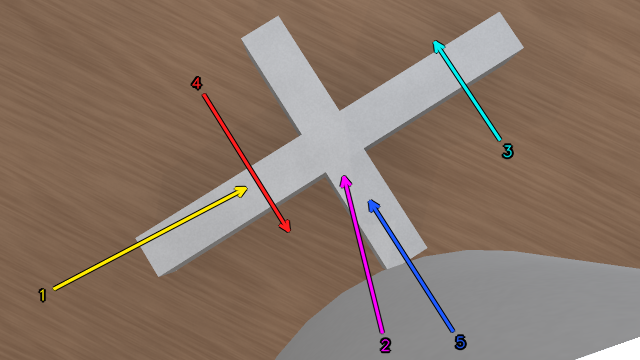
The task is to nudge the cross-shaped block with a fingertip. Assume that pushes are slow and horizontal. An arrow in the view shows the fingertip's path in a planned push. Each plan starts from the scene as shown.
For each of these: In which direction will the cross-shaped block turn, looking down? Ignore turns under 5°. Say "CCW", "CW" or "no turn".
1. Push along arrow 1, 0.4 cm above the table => no turn
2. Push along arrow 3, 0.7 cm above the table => CCW
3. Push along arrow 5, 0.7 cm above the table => no turn
